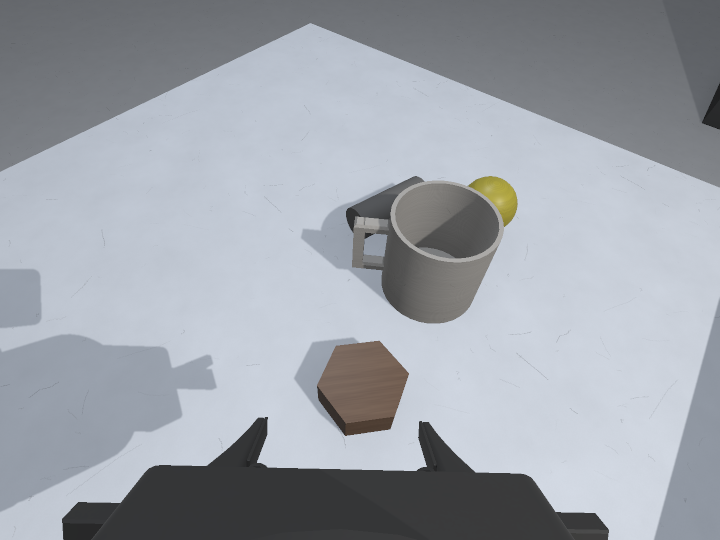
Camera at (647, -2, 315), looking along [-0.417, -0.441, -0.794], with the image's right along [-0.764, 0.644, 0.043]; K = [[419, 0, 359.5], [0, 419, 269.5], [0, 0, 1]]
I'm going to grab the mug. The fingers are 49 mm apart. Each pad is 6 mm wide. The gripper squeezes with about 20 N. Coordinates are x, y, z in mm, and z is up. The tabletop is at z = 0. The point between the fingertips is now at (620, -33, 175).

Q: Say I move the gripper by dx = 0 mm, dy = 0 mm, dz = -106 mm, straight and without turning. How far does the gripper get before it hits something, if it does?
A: All the way

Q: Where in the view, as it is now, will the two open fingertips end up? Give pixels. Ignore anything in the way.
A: (294, 488) and (387, 490)
